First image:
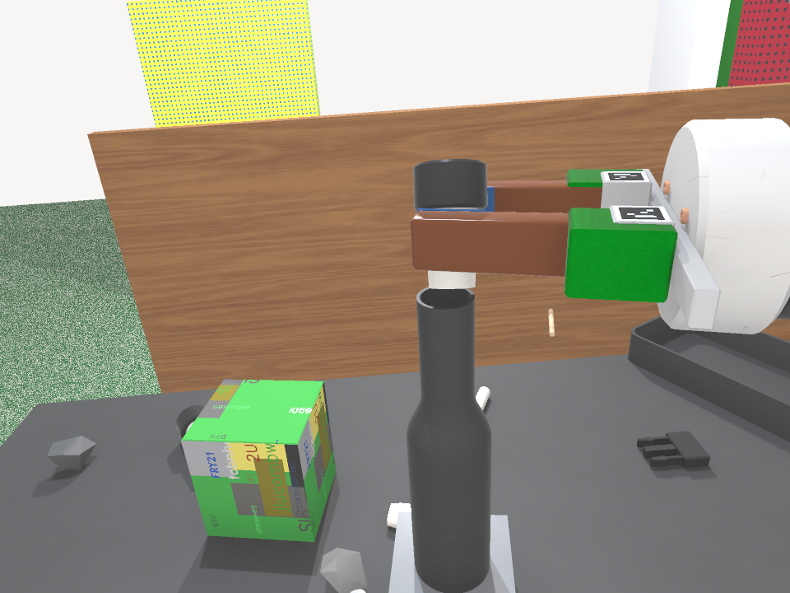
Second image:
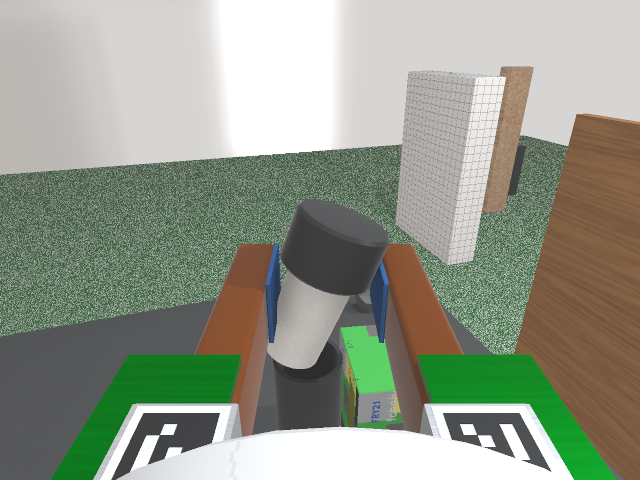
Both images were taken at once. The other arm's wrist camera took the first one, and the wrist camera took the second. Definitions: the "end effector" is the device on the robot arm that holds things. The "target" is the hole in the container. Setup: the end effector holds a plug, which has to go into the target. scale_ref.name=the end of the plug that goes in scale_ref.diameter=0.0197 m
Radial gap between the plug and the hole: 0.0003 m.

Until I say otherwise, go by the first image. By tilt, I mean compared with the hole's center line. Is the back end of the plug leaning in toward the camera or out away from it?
away

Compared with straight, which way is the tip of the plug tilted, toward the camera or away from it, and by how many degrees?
Toward the camera, 21°

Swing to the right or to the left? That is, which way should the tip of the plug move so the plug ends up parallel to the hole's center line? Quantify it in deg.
0°

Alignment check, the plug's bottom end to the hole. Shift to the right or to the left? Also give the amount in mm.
2.7 mm left

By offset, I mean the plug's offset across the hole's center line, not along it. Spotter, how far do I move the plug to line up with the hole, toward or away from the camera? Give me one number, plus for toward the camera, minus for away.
-5.6 mm

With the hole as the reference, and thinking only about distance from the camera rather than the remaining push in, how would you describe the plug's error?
Closer to the camera than the target
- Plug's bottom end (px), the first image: [451, 287]
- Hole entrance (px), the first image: [445, 296]
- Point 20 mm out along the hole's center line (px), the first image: [444, 249]
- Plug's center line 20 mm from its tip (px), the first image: [451, 234]
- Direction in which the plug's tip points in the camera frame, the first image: [0.03, 1.00, 0.08]
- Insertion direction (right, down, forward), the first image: [0.06, 0.90, 0.43]
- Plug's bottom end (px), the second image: [291, 349]
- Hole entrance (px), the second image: [307, 357]
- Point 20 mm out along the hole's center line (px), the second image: [307, 306]
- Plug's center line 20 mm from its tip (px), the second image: [312, 297]
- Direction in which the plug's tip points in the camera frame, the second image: [-0.35, 0.87, 0.35]
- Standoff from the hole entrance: 6.5 mm
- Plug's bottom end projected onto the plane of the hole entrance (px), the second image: [291, 364]
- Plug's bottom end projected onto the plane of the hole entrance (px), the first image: [452, 302]

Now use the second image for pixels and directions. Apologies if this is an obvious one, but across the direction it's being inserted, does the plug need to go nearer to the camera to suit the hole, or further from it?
further

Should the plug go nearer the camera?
No
